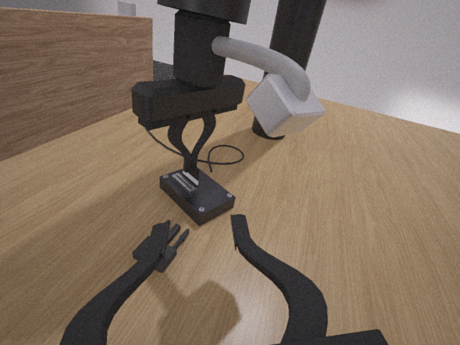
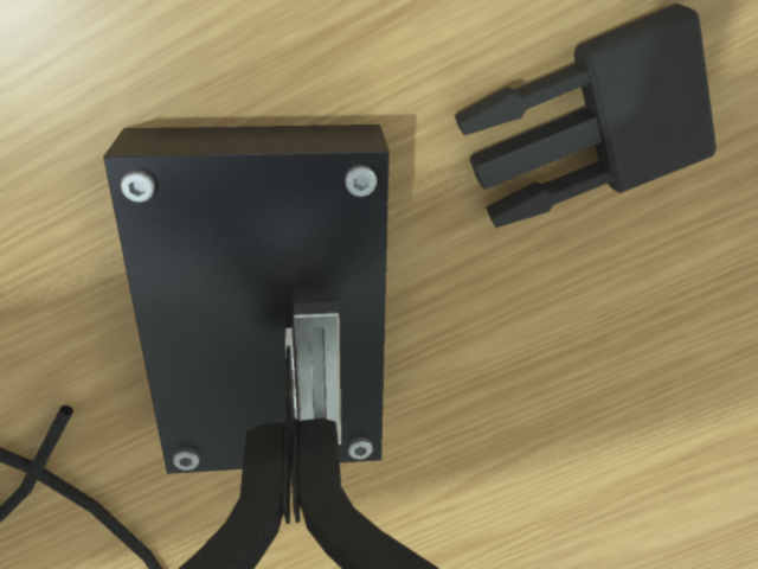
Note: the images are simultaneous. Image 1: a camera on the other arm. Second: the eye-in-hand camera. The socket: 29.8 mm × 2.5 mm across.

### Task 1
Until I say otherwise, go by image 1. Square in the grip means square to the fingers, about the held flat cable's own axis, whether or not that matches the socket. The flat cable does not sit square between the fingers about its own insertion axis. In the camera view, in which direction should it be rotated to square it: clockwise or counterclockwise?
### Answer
Counterclockwise

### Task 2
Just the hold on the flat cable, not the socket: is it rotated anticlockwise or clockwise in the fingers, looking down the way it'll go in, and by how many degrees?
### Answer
Clockwise, 4°
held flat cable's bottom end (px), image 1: (190, 181)
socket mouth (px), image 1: (184, 181)
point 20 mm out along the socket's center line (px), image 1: (185, 167)
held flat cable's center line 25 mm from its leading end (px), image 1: (191, 164)
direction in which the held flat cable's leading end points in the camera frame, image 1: [-0.17, 0.82, 0.54]
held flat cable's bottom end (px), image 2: (292, 372)
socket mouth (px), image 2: (318, 385)
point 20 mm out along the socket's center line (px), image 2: (321, 450)
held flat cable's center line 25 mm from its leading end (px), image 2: (291, 456)
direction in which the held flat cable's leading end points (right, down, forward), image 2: [-0.10, -0.51, 0.86]
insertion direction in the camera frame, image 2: [-0.10, -0.51, 0.86]
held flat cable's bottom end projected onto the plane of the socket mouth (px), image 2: (292, 371)
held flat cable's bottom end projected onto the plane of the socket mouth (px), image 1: (190, 181)

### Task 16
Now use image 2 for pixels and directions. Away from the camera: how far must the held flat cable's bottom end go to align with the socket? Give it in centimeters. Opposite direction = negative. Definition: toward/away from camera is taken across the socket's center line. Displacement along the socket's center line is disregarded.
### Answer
0.4

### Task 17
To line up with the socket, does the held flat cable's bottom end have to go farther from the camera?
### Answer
yes
